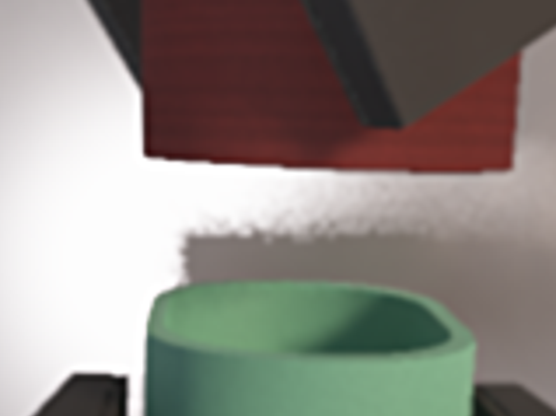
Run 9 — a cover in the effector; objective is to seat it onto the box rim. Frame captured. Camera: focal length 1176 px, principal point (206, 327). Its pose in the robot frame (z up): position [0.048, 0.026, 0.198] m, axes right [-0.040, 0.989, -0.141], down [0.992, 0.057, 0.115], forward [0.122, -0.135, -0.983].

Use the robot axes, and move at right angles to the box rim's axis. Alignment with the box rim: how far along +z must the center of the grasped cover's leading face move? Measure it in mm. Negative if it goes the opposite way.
4.1
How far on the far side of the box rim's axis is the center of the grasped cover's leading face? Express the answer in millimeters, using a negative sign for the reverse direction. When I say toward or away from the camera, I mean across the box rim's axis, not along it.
4.1
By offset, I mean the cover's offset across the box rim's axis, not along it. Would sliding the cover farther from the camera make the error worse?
Yes
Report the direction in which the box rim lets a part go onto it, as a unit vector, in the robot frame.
[1.00, 0.00, -0.07]
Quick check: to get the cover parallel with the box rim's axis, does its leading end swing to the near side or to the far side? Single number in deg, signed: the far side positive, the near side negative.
1
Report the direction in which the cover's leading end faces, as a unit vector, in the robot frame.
[1.00, 0.00, -0.06]
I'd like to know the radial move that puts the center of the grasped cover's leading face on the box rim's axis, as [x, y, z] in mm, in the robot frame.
[0.3, -0.3, 4.1]
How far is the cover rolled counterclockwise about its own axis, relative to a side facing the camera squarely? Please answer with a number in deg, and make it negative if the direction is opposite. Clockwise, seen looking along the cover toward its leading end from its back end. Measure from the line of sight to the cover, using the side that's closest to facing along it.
7
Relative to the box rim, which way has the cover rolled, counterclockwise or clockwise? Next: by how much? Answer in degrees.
2° counterclockwise
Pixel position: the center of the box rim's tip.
(301, 313)
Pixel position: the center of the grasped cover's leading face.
(314, 161)
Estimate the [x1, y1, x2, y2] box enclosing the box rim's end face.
[144, 279, 474, 362]
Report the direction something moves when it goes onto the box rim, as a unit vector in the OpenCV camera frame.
[-0.03, 0.98, 0.19]
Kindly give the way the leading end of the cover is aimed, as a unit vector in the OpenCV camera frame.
[-0.03, 0.98, 0.18]
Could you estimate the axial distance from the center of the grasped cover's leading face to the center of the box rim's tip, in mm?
14.1
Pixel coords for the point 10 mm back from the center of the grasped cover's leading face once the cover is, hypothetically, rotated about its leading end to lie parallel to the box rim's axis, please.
(319, 53)
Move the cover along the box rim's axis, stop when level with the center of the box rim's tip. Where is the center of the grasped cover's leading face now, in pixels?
(307, 306)
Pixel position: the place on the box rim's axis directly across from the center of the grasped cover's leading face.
(308, 163)
